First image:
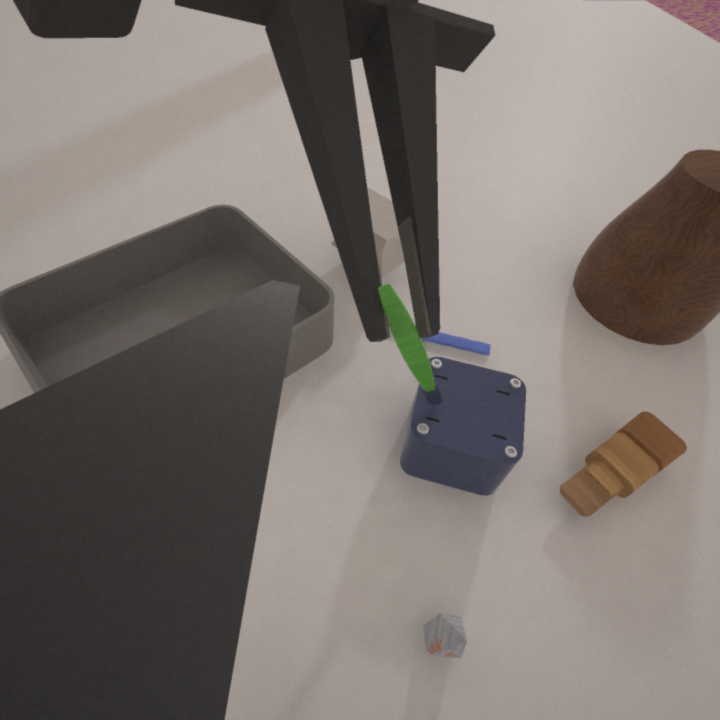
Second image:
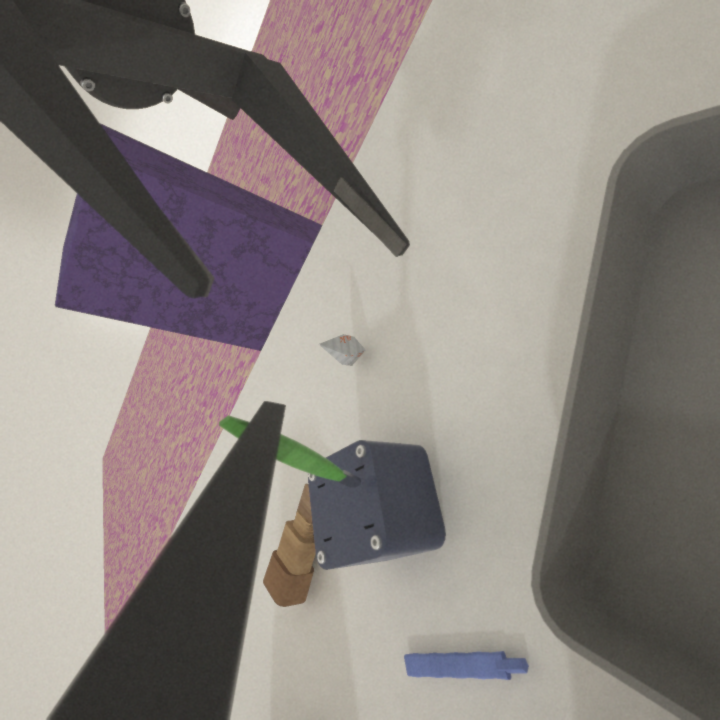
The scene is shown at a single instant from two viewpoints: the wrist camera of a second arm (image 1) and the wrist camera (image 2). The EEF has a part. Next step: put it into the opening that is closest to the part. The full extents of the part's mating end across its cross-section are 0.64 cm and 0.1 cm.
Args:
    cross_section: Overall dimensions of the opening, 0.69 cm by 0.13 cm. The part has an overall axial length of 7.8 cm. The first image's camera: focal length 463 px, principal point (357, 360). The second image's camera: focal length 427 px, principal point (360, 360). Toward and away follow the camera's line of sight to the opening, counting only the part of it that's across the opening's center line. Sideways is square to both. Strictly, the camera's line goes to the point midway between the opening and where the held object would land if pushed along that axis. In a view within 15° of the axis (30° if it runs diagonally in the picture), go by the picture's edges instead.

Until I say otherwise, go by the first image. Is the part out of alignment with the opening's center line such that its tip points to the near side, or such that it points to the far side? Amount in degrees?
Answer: Far side, 11 degrees
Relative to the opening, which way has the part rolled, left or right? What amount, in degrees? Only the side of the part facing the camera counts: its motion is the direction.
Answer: Right, 20 degrees
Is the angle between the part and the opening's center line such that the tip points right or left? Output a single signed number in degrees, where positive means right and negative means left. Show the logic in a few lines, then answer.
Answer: Tip at (437, 404)
50 mm back along its center line: (407, 339)
If it were straight, that would be at (464, 330)
The difference has a component of 49.9 px left
At about 2.79 px/mm, that's 49.9 / 2.79 = 17.9 mm
Its tail end leans asin(17.9 / 50) = 21° that way, so its tip points right
Answer: 21
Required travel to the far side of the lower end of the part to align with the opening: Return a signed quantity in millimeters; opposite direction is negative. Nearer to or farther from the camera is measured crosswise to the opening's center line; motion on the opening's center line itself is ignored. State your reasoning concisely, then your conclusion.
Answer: The first image: tip at (437, 404), opening at (432, 419)
The second image: tip at (358, 485), opening at (359, 468)
Let g be the gap along the axis, d the offset away from the first image's camera, and s the offset to the right in the first image
s ≈ -0.6 mm
In the first image it looks 6.9 mm out along the axis: 0.54 g + 0.84 d = 6.9
In the second image it looks 0.2 mm out along the axis: 0.77 g - 0.1 d + 0.63 s = 0.2
Solving: g = 1.7 mm, d = 7.1 mm
Answer: -7.1
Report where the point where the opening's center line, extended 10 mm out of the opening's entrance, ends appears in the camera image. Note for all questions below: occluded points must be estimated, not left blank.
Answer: (437, 407)
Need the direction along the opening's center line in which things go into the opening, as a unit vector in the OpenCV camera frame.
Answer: [-0.06, 0.60, 0.79]
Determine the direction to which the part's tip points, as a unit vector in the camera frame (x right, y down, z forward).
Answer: [0.34, 0.54, 0.76]
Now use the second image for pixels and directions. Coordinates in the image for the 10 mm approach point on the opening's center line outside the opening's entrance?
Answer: (341, 467)
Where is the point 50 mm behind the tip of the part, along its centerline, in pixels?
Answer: (285, 450)
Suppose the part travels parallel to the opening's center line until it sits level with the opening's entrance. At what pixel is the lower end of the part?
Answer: (361, 485)
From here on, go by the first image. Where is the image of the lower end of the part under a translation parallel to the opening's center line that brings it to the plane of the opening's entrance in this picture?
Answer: (436, 406)
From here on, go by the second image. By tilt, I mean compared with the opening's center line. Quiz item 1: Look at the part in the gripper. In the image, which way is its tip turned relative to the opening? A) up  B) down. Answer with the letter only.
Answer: B
